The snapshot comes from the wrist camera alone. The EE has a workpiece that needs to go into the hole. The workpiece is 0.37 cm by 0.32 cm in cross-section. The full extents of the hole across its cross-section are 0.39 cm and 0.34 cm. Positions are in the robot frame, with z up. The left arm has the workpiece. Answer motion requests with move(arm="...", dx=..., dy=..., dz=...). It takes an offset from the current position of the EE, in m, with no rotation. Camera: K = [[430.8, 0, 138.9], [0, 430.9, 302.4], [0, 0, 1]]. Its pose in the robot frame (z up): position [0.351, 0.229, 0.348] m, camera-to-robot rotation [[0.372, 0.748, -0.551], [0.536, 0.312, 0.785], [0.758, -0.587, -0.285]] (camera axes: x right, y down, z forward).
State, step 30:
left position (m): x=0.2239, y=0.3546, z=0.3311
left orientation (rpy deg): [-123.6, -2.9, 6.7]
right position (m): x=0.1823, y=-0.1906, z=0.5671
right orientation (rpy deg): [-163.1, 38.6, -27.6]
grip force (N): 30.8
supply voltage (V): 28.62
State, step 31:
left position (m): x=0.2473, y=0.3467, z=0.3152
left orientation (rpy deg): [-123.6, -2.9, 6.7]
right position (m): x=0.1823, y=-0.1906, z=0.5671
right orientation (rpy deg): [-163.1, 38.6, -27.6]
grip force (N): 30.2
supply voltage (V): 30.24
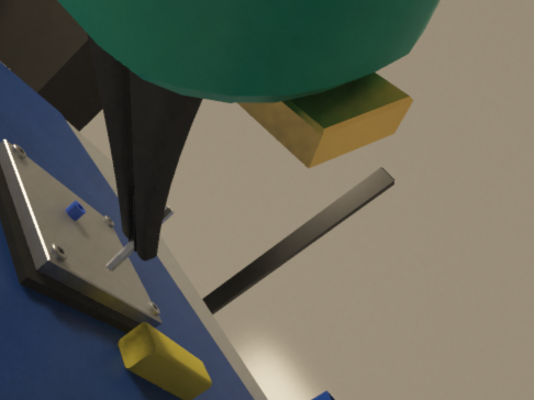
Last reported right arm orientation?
[-163.1, 38.6, -27.6]
